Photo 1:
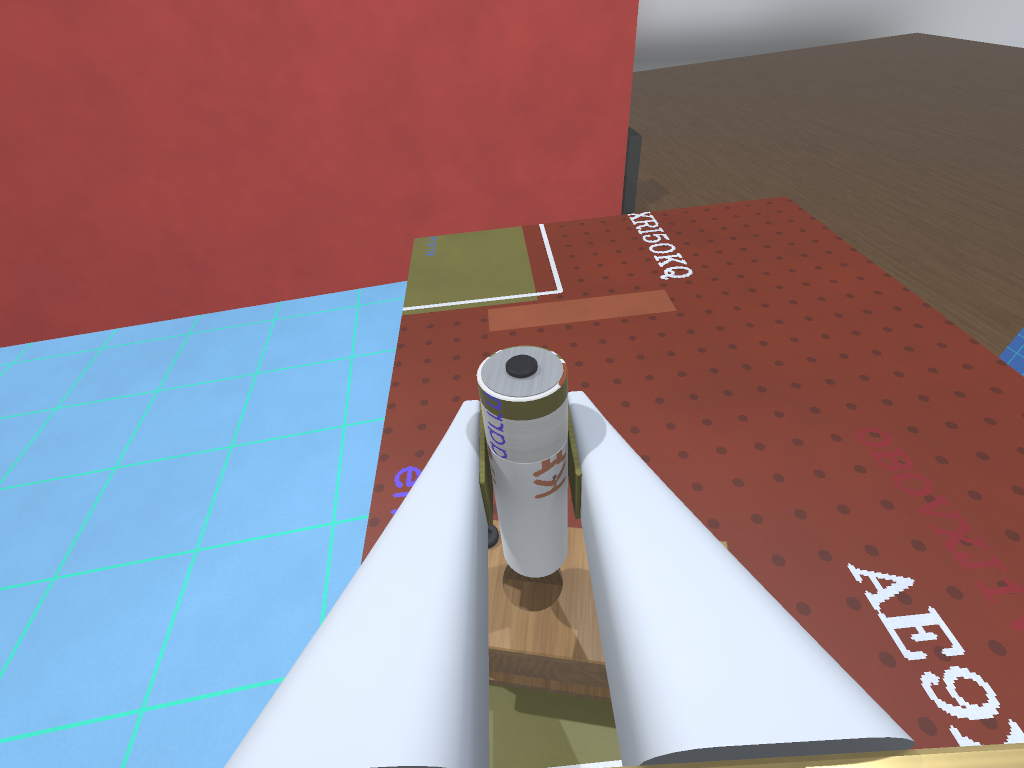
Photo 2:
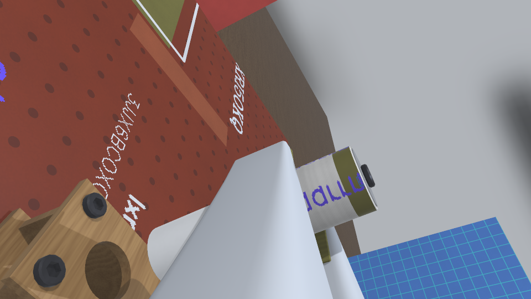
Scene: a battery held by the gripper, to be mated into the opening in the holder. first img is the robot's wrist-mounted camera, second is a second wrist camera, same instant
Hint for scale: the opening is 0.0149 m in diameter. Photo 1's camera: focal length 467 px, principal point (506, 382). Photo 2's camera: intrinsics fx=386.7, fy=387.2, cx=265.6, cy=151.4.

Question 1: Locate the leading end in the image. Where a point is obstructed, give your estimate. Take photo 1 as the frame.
(535, 548)
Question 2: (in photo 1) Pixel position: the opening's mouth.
(532, 580)
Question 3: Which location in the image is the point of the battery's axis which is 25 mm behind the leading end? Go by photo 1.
(529, 474)
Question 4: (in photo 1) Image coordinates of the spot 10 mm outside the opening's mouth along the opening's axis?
(530, 561)
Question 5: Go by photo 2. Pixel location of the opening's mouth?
(109, 270)
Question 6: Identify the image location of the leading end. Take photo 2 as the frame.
(165, 256)
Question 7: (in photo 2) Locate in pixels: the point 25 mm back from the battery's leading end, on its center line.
(258, 219)
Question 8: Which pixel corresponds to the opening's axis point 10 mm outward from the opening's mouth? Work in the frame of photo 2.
(141, 260)
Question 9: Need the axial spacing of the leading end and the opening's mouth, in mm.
16.3
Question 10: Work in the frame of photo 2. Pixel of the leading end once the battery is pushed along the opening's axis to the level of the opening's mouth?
(113, 273)
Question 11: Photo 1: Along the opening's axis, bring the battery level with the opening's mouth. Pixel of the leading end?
(538, 580)
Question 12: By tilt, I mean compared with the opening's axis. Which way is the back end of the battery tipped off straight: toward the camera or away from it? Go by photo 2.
The back end is tipped away from the camera.
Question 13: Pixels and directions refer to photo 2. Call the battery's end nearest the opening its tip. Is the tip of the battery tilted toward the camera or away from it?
toward
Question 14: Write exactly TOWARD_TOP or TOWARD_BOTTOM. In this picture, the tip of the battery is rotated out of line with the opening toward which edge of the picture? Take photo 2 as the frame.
TOWARD_BOTTOM
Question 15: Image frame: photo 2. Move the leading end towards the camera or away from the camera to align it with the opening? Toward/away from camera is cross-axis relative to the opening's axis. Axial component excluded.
towards
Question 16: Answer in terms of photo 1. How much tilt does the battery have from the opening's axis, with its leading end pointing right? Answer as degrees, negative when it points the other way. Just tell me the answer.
-1
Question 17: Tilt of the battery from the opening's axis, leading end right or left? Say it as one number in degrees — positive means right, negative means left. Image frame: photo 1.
-1
